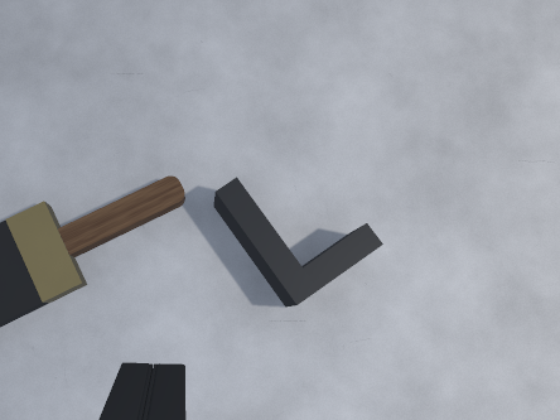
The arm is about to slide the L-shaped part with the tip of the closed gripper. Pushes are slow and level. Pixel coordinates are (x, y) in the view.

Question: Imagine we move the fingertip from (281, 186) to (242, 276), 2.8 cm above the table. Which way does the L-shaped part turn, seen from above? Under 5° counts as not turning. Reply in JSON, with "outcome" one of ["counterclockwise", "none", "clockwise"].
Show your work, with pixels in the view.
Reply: In the view, it goes mostly down.
The center of mass is at (288, 250). Projected to the push's height, it's at (292, 247).
The push's line passes left of the center of mass.
Pushing down, left of the center of mass, turns it counterclockwise.
Answer: {"outcome": "counterclockwise"}
